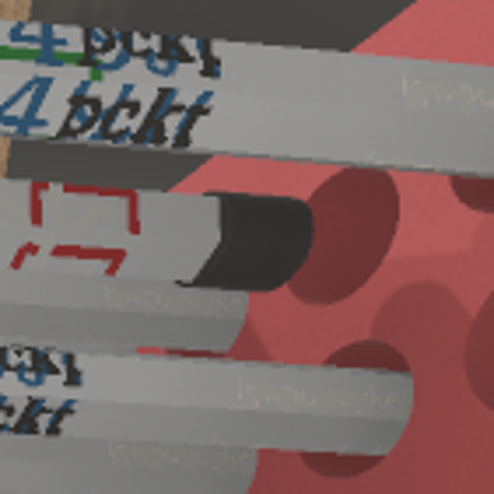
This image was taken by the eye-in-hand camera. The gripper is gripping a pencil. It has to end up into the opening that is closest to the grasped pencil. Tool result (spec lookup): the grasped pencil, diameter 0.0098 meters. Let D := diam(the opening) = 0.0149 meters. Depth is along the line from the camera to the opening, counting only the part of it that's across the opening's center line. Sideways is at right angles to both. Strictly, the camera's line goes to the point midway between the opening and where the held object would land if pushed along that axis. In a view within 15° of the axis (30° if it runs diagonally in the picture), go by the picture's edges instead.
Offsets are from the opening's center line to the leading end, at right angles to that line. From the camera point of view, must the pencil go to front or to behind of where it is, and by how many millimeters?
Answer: To behind, 3.0 mm

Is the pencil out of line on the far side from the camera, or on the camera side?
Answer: On the camera side, 3.0 mm.

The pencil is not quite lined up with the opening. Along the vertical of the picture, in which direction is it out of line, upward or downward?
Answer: Downward

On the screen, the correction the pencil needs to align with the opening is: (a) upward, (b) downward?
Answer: (a) upward
